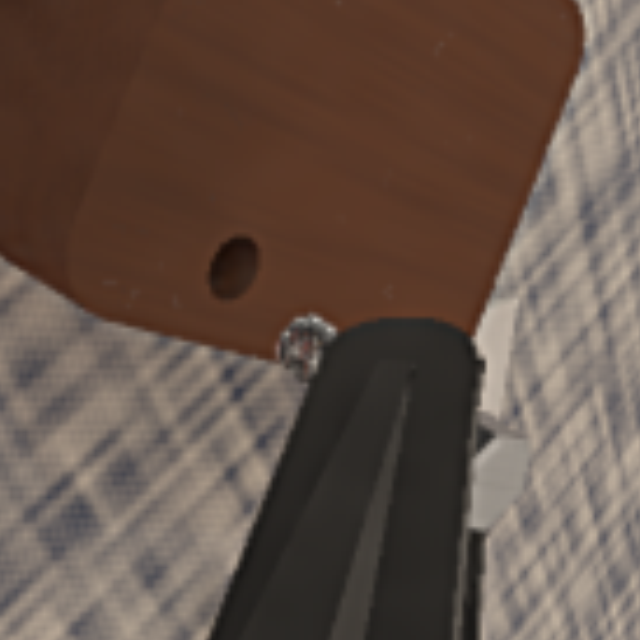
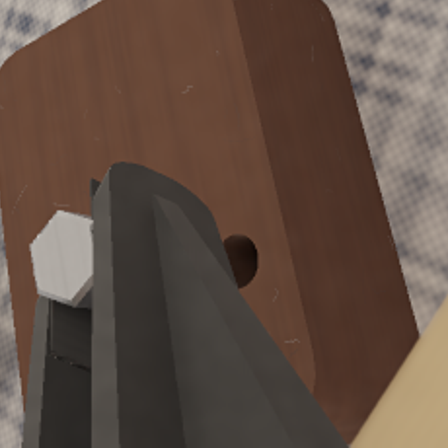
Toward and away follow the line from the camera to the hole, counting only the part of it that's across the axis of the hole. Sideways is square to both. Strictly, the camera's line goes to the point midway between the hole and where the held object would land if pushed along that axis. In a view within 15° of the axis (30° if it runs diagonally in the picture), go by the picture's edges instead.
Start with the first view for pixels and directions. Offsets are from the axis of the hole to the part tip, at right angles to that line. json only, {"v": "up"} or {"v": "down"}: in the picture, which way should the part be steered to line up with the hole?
{"v": "up"}
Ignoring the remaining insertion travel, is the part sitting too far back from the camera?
No.
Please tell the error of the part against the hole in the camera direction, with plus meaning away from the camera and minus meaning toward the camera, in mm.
-3.4 mm
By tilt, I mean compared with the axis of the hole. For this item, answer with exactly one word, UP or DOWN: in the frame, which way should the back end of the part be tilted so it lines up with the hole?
UP
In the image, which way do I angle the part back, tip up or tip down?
Tip down
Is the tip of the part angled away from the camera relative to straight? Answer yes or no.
yes
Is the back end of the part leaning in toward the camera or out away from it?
toward
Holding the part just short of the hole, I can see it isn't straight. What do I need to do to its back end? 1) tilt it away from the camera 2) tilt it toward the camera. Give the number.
1
